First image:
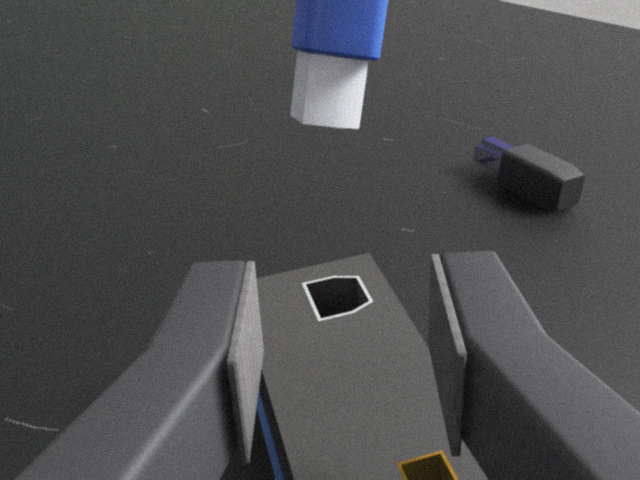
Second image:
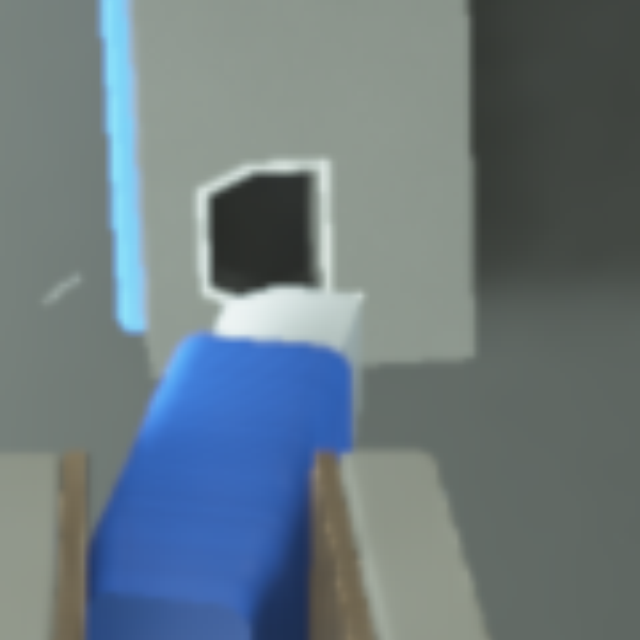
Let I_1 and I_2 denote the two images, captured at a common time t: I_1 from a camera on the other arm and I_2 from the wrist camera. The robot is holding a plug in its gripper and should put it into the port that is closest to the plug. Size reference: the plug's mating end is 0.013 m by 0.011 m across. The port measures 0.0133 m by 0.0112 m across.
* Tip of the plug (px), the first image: (324, 123)
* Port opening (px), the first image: (338, 295)
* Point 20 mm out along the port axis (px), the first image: (330, 214)
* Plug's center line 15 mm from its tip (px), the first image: (335, 41)
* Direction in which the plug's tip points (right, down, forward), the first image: [-0.13, 0.96, 0.27]
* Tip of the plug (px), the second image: (294, 357)
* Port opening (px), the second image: (264, 238)
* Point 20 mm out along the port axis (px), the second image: (284, 287)
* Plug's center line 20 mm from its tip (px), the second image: (247, 480)
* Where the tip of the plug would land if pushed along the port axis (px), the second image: (255, 253)
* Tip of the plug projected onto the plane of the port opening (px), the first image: (340, 290)
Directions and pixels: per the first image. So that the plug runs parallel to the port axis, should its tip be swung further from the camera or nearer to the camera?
Further
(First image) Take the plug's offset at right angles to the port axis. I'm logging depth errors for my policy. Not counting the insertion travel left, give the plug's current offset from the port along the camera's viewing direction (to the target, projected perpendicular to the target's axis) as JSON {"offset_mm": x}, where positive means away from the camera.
{"offset_mm": 1.6}
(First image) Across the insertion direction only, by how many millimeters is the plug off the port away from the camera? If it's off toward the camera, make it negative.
+1.6 mm
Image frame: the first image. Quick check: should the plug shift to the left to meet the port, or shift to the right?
It should shift to the left.
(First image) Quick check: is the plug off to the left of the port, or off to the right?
It's off to the right.
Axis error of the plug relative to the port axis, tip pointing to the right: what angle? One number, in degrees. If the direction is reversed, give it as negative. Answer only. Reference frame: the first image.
-13
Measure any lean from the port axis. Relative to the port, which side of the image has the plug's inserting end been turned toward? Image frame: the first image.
Left
